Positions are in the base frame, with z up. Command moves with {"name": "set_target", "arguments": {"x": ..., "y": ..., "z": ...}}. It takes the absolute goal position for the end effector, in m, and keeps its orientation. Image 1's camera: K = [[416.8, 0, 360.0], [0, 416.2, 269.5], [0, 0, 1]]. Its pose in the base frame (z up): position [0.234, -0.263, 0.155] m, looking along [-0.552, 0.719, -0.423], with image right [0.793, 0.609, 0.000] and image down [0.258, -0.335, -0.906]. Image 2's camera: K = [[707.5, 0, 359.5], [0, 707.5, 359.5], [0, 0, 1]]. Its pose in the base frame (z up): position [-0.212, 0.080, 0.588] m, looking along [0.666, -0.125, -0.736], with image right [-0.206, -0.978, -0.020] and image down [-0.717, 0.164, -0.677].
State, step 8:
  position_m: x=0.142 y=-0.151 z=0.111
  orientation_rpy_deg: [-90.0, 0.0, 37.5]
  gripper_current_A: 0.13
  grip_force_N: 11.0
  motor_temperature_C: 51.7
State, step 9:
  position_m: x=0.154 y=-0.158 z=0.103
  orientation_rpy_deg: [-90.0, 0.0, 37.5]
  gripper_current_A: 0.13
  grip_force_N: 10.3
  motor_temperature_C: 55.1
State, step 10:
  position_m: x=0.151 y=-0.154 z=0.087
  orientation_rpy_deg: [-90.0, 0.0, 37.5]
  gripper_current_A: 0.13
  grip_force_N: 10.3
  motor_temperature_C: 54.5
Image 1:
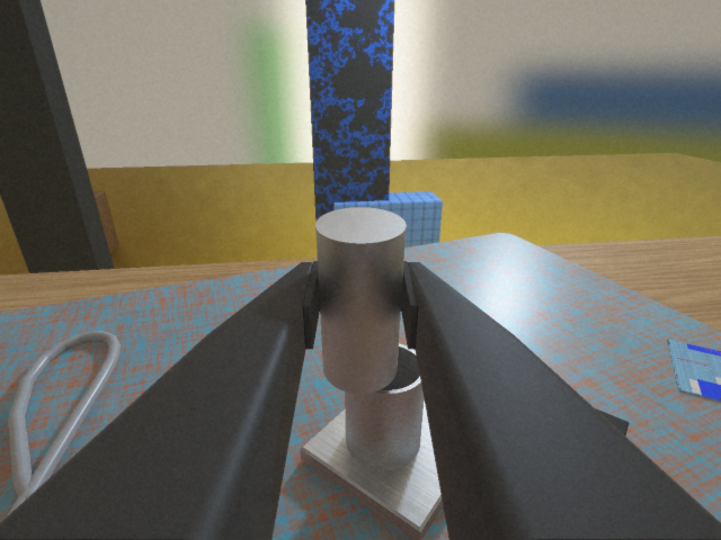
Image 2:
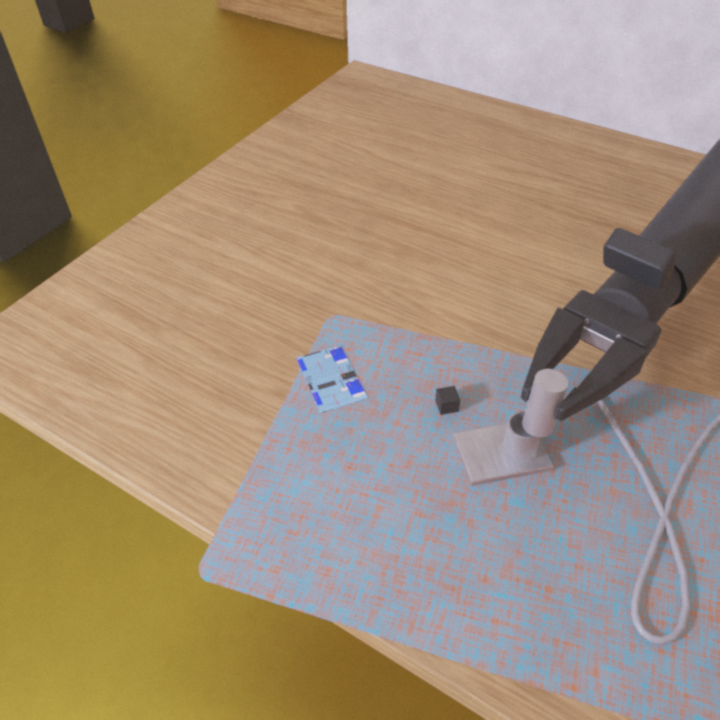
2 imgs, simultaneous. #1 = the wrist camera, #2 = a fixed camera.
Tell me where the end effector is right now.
x=0.151 y=-0.154 z=0.087
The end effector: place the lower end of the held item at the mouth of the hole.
{"name": "set_target", "arguments": {"x": 0.156, "y": -0.144, "z": 0.084}}
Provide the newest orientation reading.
[-90.0, 0.0, 37.5]
